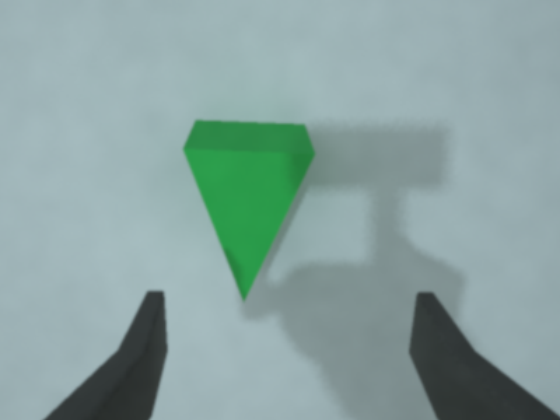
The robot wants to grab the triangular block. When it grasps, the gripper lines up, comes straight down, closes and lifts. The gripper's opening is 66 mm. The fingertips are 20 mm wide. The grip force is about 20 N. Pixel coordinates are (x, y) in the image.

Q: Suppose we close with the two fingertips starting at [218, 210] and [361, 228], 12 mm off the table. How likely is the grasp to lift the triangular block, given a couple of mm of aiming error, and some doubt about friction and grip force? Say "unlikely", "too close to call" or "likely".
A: too close to call
